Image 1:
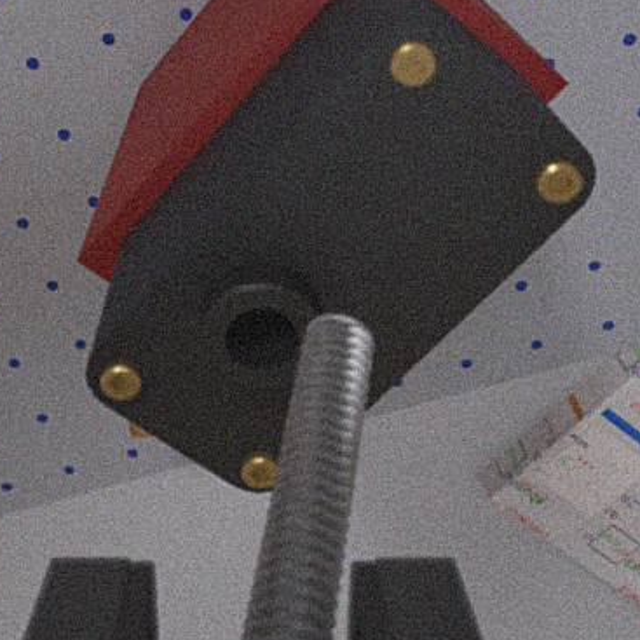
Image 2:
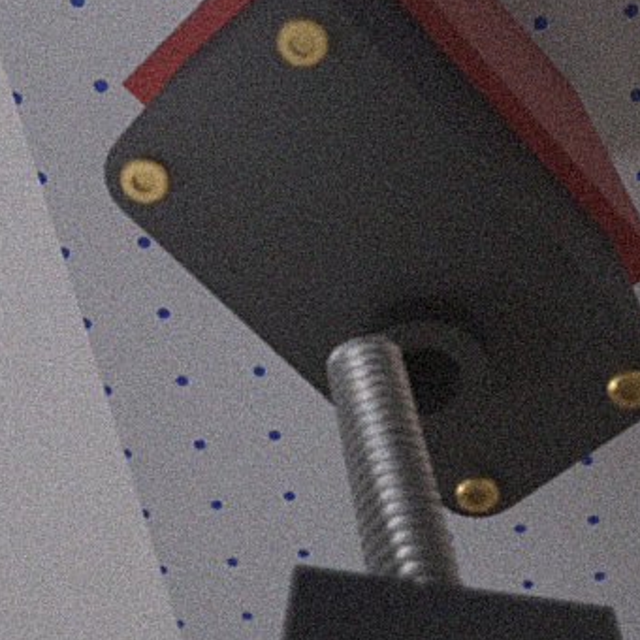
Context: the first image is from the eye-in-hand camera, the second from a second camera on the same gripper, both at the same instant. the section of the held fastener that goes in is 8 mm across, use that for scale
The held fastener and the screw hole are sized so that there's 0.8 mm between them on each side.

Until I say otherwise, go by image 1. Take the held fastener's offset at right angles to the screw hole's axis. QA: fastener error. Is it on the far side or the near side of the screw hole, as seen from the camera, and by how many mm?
Near side, 7 mm
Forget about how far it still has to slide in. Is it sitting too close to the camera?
Yes
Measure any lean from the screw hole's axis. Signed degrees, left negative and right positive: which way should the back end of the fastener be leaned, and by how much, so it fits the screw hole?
+14°
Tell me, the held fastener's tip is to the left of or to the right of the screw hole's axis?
right
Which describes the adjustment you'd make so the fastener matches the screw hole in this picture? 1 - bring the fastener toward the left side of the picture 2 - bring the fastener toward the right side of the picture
1
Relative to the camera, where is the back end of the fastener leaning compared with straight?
Away from the camera
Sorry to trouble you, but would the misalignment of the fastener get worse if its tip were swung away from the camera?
No
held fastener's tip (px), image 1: (340, 335)
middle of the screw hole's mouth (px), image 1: (261, 339)
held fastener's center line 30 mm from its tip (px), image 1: (290, 618)
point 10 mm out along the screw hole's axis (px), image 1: (262, 393)
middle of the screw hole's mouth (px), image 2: (423, 381)
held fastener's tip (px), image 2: (363, 359)
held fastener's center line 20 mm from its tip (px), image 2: (405, 539)
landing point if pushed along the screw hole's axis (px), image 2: (368, 307)
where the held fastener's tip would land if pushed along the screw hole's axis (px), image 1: (332, 285)
